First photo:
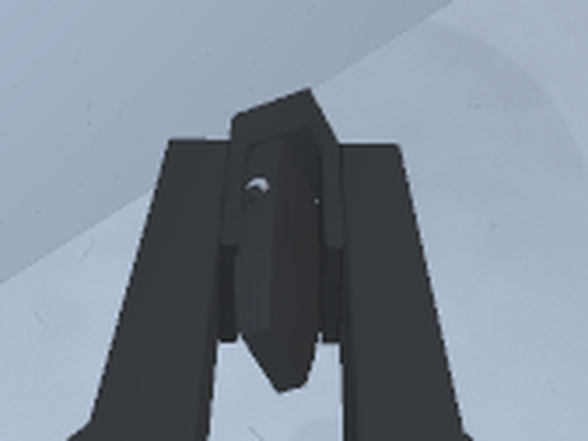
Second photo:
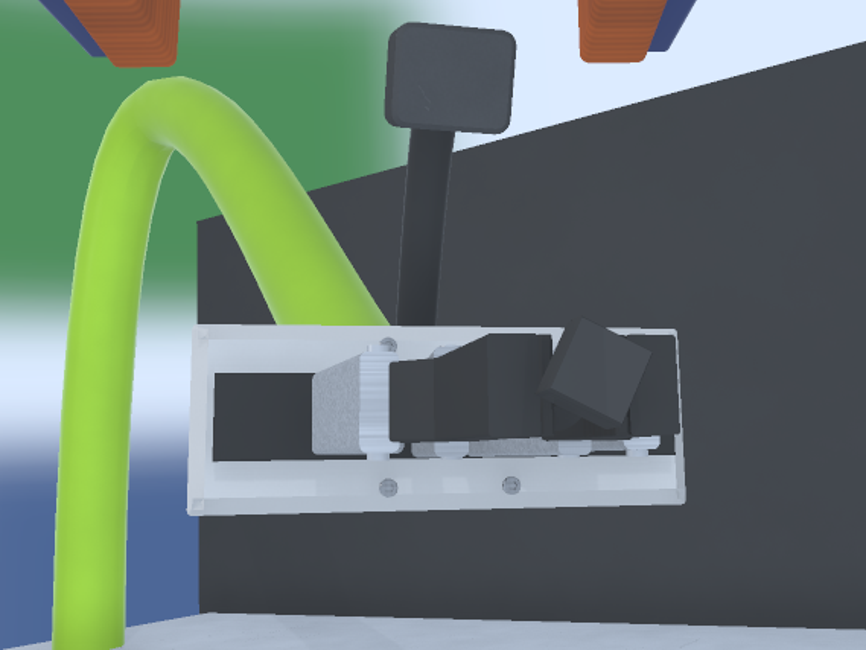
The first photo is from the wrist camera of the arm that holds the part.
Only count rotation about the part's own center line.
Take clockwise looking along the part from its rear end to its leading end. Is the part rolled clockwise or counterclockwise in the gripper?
Counterclockwise
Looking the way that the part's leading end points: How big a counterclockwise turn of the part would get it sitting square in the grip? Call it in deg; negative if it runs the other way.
-26
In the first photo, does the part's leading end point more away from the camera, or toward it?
Away
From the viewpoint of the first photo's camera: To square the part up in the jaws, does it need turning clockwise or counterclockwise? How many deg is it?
Clockwise, 26°
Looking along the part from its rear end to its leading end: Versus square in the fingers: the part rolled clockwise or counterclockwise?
Counterclockwise
